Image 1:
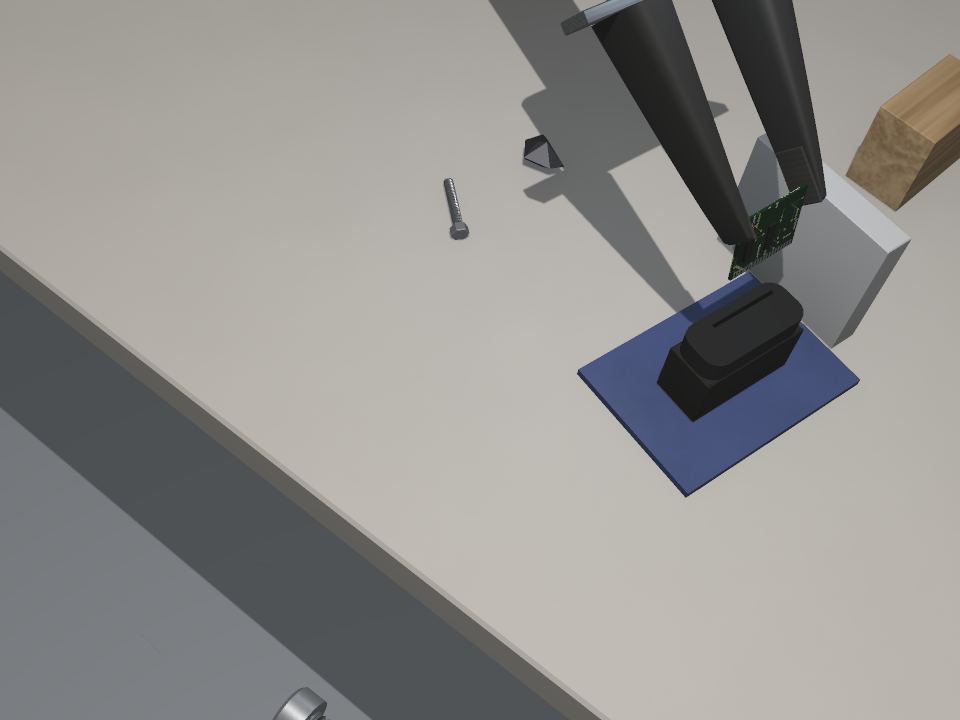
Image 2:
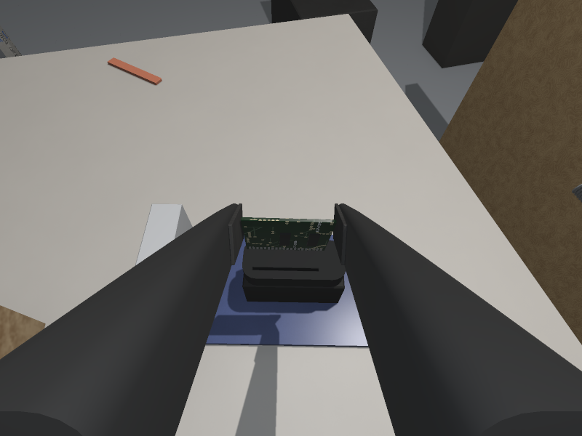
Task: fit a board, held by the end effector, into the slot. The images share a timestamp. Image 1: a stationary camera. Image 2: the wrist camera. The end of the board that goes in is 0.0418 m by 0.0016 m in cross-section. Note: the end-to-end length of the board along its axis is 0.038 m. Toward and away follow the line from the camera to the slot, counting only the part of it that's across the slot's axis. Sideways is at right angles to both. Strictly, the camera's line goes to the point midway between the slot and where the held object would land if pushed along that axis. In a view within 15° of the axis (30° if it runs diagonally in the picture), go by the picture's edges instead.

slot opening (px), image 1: [743, 308]
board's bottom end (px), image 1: [760, 261]
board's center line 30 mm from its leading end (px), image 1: [771, 215]
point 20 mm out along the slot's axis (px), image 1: [755, 284]
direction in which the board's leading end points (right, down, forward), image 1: [0.01, 0.63, 0.78]
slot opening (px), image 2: [285, 269]
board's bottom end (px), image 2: [285, 248]
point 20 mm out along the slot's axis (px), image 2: [285, 255]
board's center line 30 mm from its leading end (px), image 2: [288, 227]
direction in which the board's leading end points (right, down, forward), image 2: [-0.05, 0.41, 0.91]
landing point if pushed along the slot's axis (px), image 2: [285, 273]
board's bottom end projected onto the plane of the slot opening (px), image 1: [739, 304]
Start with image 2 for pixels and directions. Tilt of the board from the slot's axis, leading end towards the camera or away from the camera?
away
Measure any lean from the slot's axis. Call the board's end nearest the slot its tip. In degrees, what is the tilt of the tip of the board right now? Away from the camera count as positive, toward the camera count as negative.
+7°
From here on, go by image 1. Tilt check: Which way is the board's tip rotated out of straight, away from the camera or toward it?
The tip is rotated 2° toward the camera.
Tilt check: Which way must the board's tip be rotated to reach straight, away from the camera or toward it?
The tip must be rotated 2° away from the camera.
